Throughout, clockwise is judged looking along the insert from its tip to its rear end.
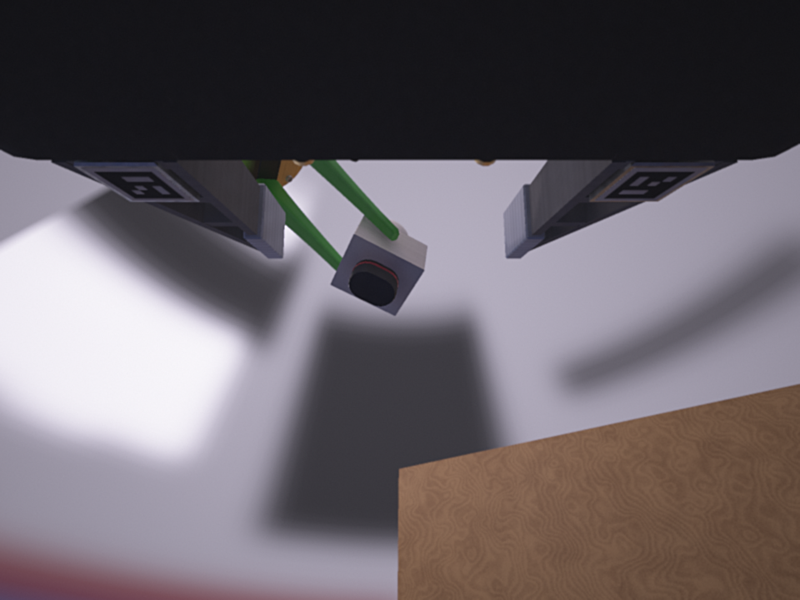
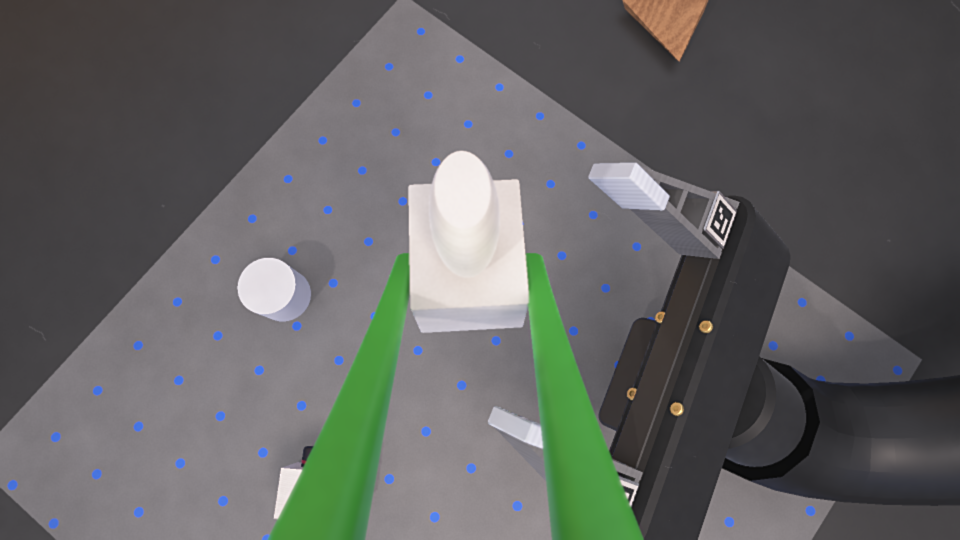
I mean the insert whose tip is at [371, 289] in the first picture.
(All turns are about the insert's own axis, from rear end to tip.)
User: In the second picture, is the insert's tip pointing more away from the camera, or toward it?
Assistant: away
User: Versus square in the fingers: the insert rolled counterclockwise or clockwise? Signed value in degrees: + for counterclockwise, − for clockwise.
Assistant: -3
